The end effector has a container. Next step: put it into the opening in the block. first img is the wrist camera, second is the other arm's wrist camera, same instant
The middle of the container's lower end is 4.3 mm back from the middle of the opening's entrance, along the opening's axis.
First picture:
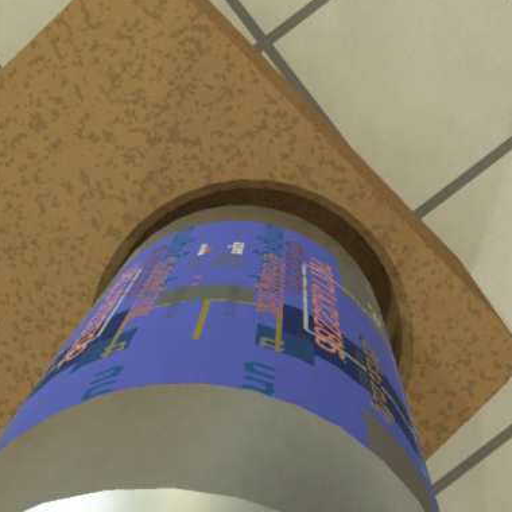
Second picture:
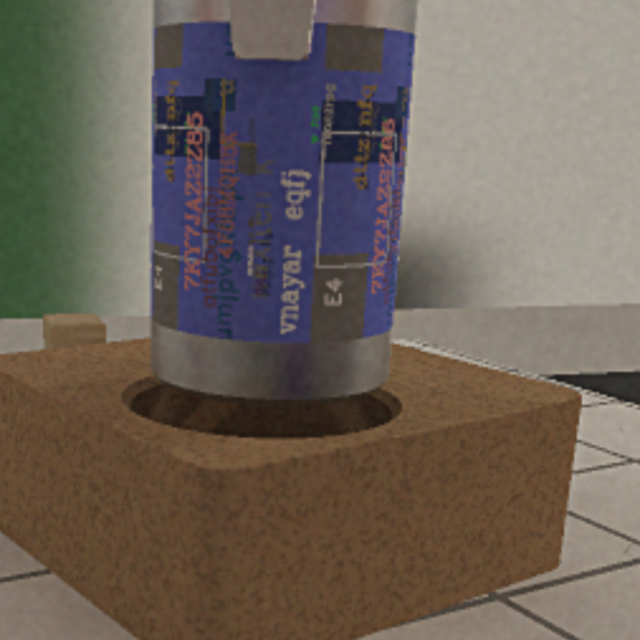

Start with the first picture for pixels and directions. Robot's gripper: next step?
It's lined up and straight, so push it straight in.
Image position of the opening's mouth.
[250, 342]
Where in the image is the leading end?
[241, 345]
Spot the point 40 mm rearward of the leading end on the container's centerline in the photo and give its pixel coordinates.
[219, 470]
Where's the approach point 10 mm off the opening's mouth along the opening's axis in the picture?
[247, 365]
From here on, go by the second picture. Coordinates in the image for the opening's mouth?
[261, 397]
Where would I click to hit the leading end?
[268, 377]
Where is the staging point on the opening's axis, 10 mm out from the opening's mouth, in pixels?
[262, 353]
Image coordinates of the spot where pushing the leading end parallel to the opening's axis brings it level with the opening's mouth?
[267, 396]
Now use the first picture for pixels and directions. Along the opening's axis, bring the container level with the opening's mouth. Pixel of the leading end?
[243, 335]
